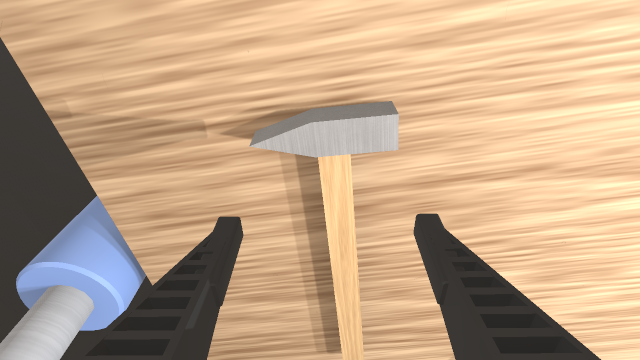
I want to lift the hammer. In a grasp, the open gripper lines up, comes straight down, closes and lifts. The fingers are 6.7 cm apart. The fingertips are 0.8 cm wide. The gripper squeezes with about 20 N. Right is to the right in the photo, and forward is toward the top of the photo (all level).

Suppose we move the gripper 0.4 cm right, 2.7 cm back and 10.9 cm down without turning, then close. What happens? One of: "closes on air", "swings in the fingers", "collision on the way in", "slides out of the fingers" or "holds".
holds

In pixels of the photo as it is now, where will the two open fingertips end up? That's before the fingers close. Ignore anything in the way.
[284, 157] and [379, 156]
